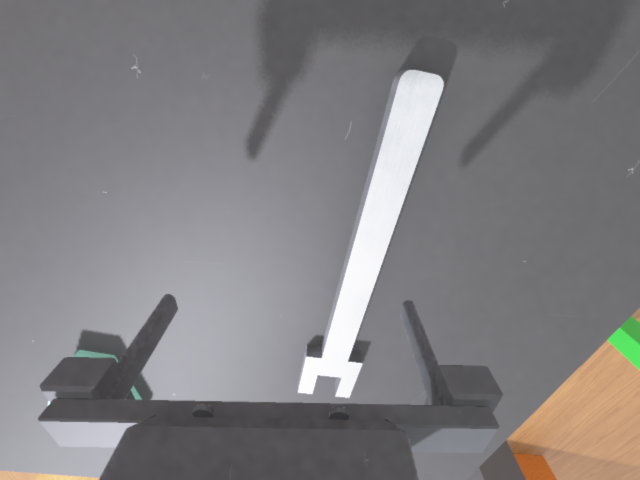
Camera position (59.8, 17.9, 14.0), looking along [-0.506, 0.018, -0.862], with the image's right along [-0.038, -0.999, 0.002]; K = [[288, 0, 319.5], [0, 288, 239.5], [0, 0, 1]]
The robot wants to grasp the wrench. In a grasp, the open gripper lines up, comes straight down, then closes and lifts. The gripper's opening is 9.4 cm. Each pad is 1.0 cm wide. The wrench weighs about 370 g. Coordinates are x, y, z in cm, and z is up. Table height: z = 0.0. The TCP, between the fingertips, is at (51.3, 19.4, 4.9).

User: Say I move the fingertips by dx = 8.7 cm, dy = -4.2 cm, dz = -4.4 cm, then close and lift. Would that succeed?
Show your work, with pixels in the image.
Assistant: Open fingertips: (265, 55) and (502, 65)
Their height above the table: 0.6 cm
Way in: clear.
The fingers overlap it by 0.5 cm from their tips.
They only catch its edge, so the first finger pushes it aside.
Answer: No.
